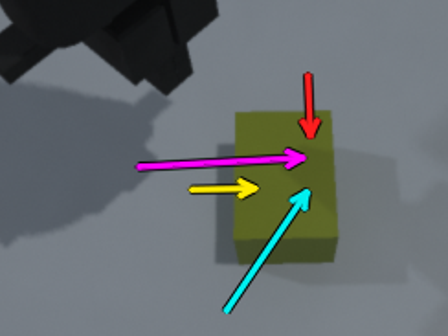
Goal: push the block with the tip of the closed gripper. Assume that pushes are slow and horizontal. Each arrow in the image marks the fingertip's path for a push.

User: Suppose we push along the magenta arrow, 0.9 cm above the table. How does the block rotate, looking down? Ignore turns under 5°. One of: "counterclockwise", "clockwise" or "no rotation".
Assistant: clockwise
